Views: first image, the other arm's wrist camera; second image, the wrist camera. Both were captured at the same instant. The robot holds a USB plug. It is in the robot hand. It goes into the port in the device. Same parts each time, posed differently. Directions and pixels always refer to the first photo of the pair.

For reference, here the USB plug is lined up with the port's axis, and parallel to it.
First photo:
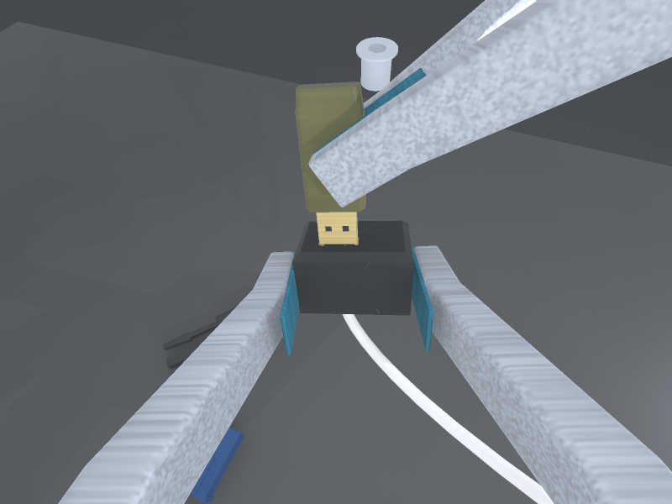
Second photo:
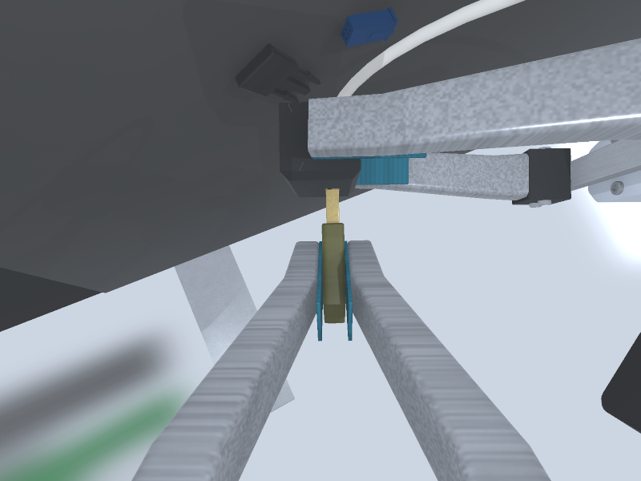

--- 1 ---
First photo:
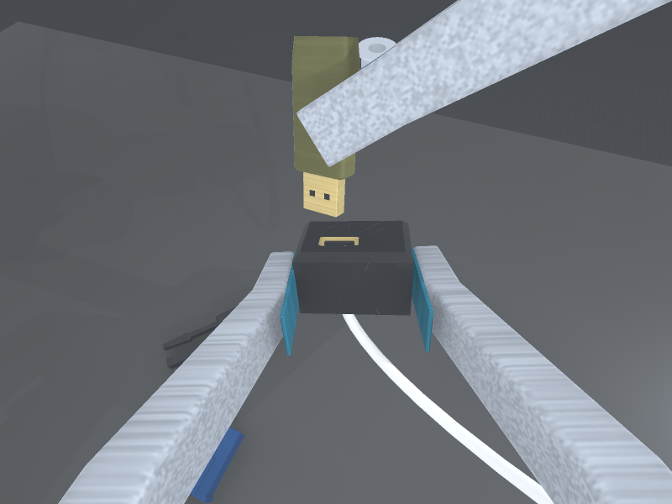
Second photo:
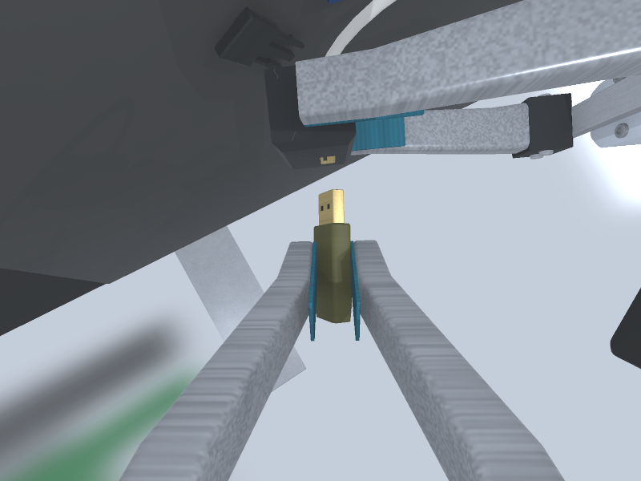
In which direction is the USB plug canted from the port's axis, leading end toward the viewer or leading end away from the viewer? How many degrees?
Toward, 4°
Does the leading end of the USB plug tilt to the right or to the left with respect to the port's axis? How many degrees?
Left, 5°
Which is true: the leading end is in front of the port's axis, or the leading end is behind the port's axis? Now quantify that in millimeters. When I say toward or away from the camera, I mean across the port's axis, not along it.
Behind, 0.8 mm
